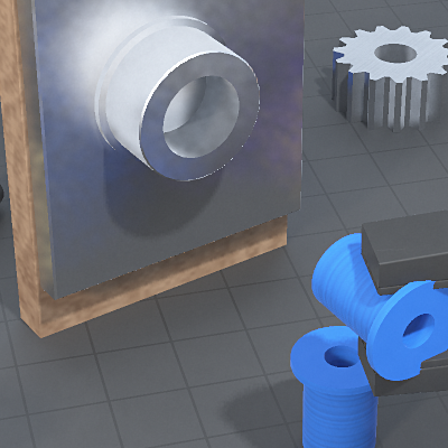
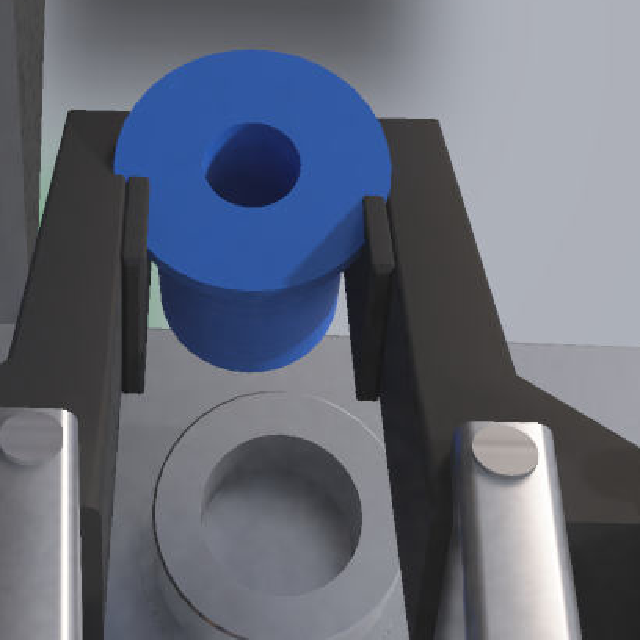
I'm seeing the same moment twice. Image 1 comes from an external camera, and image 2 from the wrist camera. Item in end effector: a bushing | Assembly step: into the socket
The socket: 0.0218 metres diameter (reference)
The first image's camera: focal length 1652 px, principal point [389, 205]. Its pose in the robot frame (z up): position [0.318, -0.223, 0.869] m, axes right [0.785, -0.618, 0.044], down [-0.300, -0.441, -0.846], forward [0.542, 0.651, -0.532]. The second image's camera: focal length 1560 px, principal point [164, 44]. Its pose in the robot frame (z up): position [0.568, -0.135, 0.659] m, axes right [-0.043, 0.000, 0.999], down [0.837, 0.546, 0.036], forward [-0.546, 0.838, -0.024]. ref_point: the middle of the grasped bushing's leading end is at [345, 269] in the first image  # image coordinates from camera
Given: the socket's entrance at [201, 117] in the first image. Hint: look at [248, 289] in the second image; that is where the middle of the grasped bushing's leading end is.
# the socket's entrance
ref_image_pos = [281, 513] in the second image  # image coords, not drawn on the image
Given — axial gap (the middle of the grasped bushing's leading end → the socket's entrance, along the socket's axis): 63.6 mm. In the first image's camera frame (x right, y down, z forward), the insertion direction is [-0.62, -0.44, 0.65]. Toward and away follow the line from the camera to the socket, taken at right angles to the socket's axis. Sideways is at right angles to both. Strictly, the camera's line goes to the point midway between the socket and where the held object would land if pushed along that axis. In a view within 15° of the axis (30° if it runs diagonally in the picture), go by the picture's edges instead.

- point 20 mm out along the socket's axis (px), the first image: [248, 151]
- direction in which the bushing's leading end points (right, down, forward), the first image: [-0.61, -0.47, 0.64]
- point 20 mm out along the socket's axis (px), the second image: [291, 465]
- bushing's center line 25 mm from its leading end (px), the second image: [251, 169]
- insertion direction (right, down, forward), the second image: [0.00, 0.55, 0.84]
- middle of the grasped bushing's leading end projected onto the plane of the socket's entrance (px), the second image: [227, 482]
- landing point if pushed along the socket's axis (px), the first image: [188, 147]
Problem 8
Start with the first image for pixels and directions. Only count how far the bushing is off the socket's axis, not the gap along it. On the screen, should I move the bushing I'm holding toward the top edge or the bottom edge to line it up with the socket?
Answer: top
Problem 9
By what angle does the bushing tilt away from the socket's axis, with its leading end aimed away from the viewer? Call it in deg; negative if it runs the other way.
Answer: -1
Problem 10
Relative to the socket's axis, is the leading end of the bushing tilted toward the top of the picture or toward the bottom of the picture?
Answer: up
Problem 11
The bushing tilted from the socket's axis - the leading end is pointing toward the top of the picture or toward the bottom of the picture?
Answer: up
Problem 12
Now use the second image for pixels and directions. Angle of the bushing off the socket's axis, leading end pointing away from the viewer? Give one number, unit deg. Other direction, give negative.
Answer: 0
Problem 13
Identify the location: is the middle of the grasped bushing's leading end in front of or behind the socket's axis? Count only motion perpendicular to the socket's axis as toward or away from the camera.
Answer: behind
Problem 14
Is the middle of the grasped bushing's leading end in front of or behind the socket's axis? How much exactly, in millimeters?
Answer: behind, 3 mm
